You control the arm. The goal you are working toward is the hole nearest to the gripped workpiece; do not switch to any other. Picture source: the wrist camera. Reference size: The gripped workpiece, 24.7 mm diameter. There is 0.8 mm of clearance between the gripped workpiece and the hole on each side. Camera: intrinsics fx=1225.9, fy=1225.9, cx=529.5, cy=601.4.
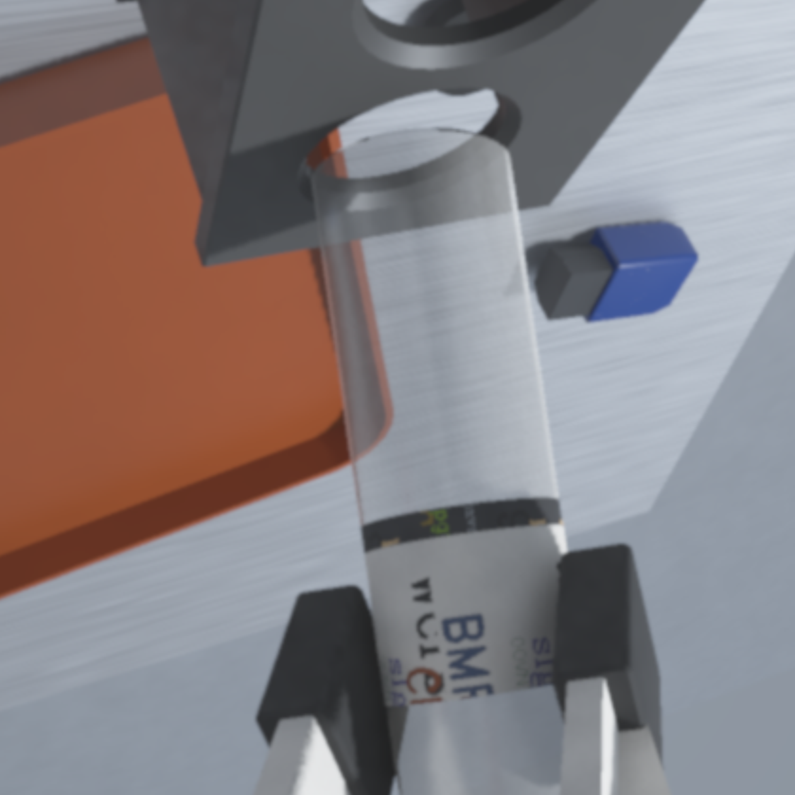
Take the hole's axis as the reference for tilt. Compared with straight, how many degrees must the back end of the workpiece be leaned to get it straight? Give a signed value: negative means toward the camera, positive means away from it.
-2°
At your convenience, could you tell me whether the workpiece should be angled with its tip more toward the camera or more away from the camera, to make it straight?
Away
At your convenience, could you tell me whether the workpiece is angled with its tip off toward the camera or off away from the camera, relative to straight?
Toward
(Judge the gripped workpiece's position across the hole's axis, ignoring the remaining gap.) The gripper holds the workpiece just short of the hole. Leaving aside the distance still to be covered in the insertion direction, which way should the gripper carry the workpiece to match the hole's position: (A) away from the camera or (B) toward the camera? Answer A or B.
A
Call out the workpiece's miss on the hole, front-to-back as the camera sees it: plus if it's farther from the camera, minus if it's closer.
-2.0 mm
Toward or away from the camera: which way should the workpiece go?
Away from the camera
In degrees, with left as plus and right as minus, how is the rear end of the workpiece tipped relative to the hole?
+10°
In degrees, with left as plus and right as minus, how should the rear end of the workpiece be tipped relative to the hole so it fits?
-10°
